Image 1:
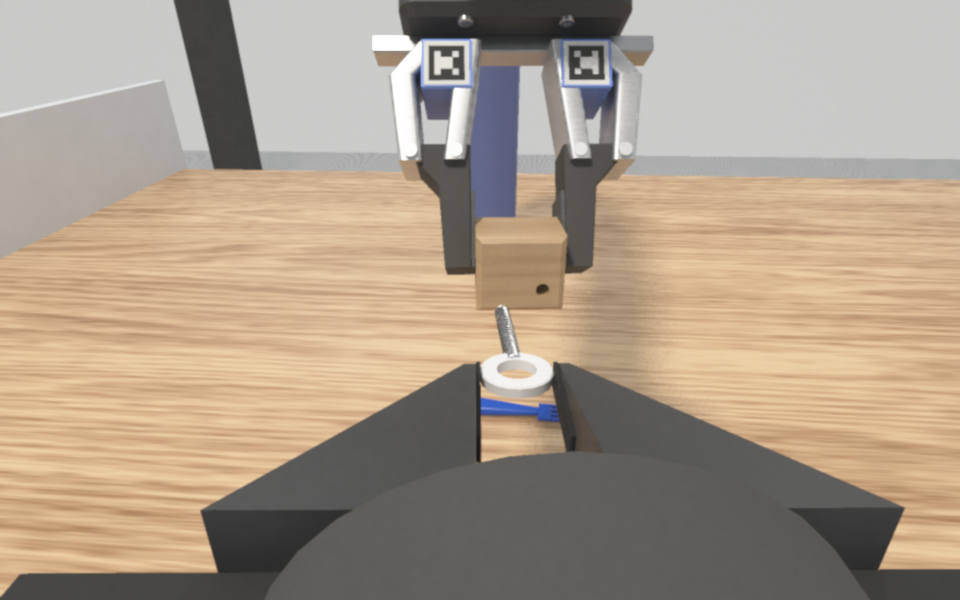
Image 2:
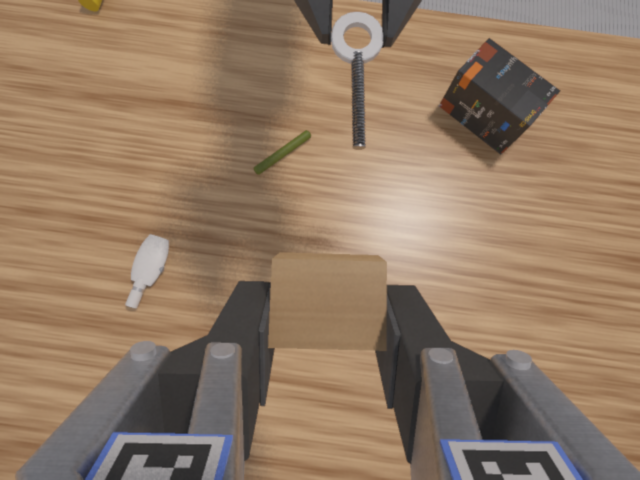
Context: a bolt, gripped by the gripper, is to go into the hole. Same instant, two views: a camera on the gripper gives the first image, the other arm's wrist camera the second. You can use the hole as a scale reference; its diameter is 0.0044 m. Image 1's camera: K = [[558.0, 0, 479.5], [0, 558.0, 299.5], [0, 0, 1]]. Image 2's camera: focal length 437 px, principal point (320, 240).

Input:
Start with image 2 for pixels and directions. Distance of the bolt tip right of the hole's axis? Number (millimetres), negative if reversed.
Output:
15.5
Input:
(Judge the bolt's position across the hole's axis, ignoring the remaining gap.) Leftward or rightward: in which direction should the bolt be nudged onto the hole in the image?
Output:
Leftward
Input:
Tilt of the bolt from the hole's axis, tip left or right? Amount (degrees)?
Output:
2° right
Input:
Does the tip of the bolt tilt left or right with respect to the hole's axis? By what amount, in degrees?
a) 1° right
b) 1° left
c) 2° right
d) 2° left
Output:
c
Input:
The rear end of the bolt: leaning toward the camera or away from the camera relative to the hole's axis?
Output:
toward
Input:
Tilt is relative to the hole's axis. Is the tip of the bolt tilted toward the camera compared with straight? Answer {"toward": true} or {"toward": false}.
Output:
{"toward": false}
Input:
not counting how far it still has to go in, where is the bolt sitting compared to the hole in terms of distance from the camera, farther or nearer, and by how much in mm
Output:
nearer, 6.8 mm
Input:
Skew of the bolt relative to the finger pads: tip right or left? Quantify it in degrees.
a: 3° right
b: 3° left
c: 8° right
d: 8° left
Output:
a
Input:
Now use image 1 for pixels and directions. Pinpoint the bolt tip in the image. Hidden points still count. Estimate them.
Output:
(501, 311)
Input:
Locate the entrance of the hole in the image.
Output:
(542, 290)
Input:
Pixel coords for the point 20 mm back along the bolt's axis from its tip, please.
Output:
(509, 345)
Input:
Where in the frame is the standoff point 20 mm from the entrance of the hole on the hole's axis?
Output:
(551, 316)
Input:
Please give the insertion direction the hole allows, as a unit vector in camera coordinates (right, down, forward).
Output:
[-0.02, -0.40, 0.91]
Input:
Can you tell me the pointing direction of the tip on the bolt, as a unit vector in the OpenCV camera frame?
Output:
[-0.06, -0.37, 0.93]
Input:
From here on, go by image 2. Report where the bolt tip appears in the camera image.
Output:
(359, 148)
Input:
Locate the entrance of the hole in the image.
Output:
(302, 259)
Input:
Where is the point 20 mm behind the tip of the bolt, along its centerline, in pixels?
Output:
(357, 81)
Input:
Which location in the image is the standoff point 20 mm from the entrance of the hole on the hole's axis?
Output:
(304, 193)
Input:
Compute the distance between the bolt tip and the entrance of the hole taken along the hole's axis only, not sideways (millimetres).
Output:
31.8
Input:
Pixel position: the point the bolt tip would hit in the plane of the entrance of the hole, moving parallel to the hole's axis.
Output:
(357, 258)
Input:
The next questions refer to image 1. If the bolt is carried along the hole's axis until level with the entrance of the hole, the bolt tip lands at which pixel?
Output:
(495, 269)
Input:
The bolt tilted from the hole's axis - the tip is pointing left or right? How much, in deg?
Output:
2° left
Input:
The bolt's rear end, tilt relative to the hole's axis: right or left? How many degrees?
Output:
2° right
